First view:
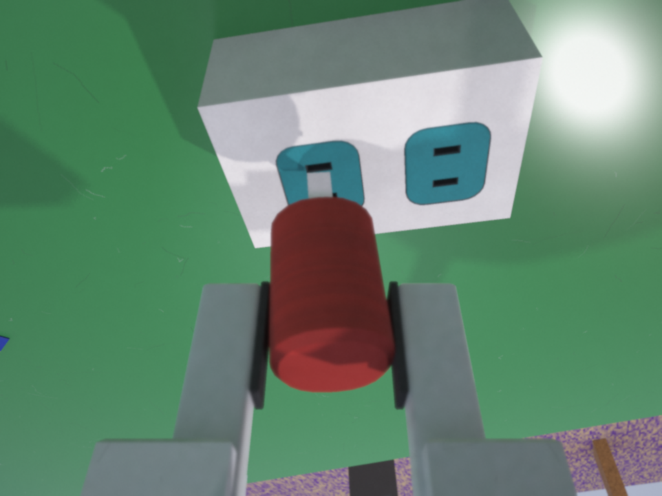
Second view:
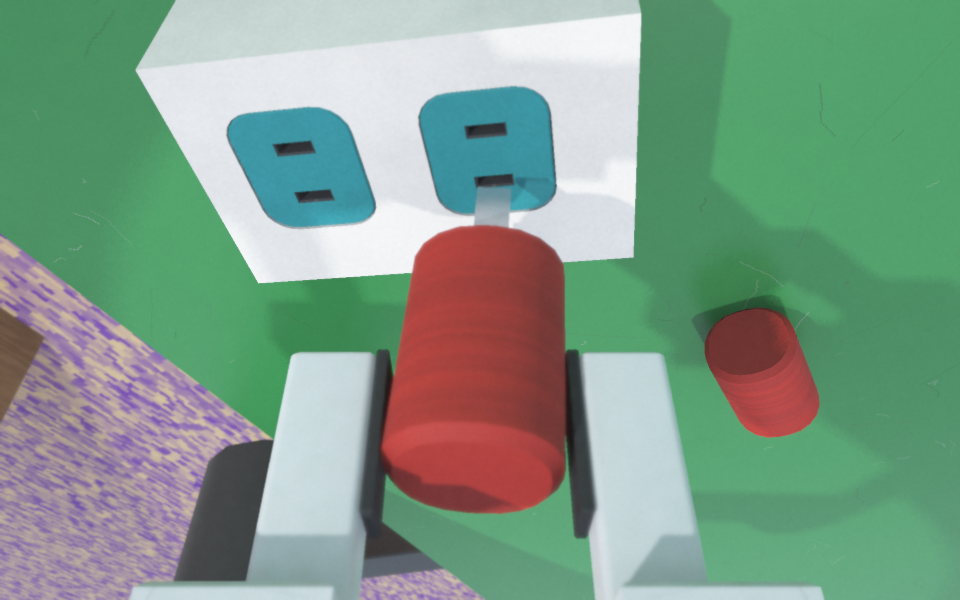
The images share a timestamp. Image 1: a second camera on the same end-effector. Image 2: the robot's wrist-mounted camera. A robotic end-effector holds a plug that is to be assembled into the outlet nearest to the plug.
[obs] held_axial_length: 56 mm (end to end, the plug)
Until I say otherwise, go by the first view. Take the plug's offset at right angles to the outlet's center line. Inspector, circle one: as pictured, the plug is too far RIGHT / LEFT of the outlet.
Left
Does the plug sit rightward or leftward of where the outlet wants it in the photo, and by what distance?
Leftward, 1.0 mm
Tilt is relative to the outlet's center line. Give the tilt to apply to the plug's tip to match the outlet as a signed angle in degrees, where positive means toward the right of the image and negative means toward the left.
+2°
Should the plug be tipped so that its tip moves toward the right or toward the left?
Its tip should move toward the right.
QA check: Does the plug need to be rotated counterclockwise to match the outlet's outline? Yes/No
Yes
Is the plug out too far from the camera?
No
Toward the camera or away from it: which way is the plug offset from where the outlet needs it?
Toward
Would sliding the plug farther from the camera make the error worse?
No
